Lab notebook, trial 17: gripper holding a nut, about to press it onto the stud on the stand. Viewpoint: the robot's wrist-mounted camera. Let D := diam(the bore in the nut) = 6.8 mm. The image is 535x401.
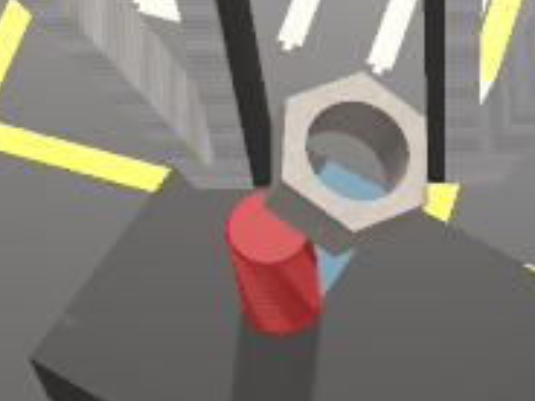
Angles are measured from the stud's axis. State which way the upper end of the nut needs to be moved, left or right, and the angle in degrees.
Left, 17 degrees

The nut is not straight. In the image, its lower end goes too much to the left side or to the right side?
left

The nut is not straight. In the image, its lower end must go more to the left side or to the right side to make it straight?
right

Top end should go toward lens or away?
away

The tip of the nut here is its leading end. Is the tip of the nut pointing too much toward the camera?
No

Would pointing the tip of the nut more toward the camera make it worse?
No

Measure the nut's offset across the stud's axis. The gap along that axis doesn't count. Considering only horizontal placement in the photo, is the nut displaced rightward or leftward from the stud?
It's displaced rightward.
